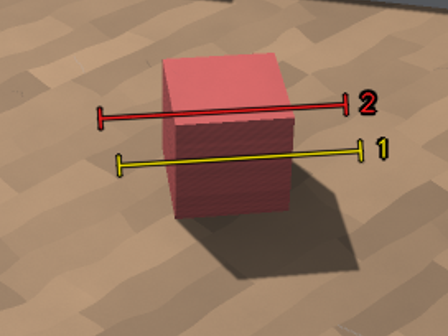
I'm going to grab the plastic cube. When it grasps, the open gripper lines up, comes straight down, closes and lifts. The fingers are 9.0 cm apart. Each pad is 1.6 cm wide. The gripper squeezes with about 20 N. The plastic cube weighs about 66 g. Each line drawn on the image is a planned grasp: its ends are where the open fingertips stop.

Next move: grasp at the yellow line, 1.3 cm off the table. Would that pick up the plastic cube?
Yes
